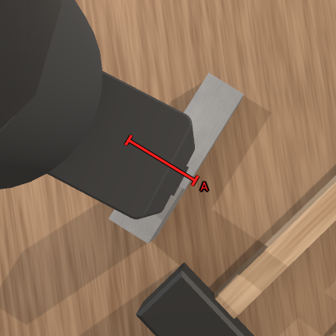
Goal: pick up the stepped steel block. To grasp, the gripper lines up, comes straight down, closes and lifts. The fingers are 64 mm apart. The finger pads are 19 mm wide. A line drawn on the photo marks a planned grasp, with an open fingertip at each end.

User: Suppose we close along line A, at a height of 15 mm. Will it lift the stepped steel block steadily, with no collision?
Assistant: Yes
